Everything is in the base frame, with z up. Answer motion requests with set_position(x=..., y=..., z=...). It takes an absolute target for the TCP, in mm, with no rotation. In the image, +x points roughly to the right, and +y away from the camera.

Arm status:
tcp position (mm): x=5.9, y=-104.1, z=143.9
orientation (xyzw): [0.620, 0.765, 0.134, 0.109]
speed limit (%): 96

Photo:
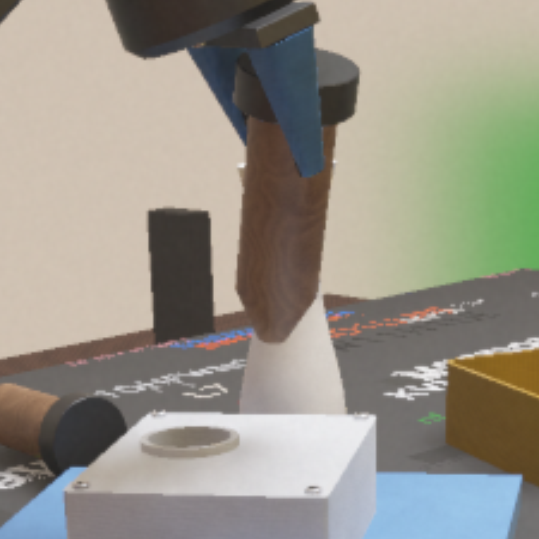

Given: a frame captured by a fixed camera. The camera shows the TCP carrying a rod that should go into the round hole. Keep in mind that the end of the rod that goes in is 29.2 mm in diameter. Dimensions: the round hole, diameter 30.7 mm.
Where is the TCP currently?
x=5.9, y=-104.1, z=143.9
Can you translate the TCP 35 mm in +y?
set_position(x=5.9, y=-69.1, z=143.9)
